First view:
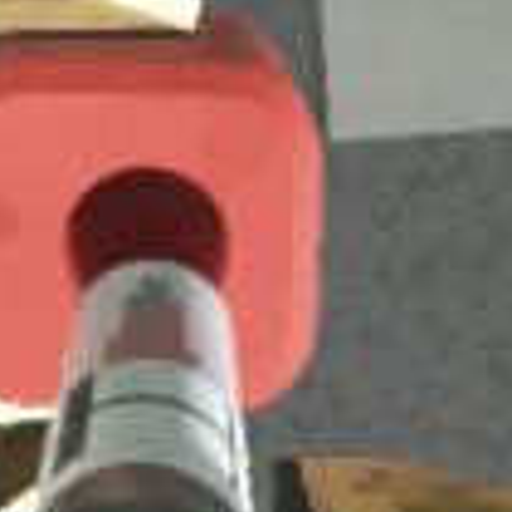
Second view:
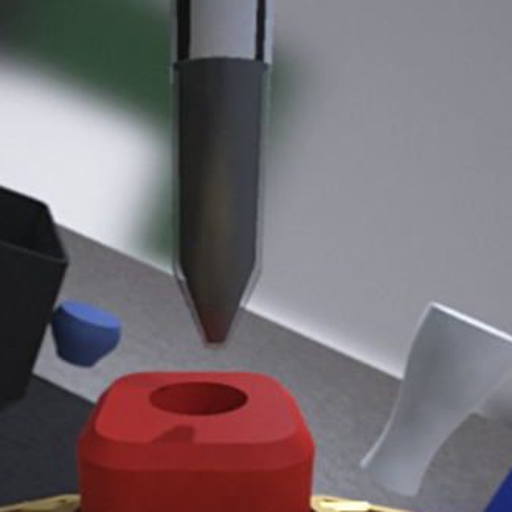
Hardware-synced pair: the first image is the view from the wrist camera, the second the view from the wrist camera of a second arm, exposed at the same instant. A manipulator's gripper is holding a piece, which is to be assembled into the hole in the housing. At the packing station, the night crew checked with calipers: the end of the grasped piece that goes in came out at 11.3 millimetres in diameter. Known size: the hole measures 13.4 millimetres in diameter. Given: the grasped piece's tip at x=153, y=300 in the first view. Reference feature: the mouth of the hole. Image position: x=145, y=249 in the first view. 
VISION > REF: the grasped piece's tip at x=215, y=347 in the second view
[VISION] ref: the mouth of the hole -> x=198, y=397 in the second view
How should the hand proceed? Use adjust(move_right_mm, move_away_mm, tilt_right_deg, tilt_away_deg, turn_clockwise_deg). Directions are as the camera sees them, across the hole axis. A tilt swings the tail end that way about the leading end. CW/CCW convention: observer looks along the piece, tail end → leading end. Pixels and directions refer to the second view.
adjust(-2.3, -0.7, 0, 1, 0)
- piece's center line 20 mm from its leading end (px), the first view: x=149, y=384
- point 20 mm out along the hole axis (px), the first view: x=145, y=319
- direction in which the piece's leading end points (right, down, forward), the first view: [0.02, -0.14, 0.99]
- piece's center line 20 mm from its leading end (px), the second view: x=218, y=187
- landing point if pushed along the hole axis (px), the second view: x=215, y=395
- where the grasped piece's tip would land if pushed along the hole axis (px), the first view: x=153, y=278
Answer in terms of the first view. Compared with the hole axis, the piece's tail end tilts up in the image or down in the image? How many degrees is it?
0°
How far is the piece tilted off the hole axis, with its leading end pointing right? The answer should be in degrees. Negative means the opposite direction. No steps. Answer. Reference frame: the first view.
1
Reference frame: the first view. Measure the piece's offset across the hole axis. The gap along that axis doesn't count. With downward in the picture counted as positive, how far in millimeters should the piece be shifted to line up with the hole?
-2.3 mm
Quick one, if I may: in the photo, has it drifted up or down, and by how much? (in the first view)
Down, 2.3 mm
